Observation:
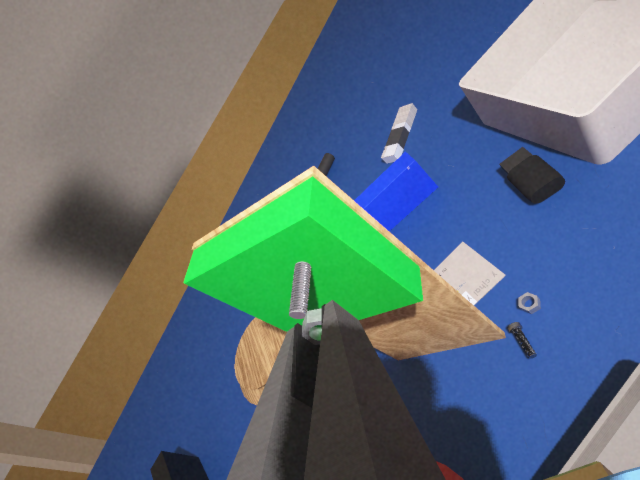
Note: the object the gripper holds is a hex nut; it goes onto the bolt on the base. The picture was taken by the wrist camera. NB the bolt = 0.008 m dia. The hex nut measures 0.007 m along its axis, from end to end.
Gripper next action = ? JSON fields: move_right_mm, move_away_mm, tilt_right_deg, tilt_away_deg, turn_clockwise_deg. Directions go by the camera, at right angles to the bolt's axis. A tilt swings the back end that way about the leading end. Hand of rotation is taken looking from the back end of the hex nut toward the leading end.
{"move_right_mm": -9.4, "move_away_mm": 8.9, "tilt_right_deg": -3, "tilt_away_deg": 20, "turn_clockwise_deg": 0}
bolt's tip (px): (297, 315)
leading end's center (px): (320, 319)
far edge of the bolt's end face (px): (297, 319)
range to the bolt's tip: 16.6 cm
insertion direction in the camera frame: [0.06, -0.80, 0.59]
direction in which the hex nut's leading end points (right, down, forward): [-0.01, -0.56, 0.83]
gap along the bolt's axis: 5 mm
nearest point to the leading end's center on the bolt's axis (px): (296, 326)
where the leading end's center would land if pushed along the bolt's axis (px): (320, 308)
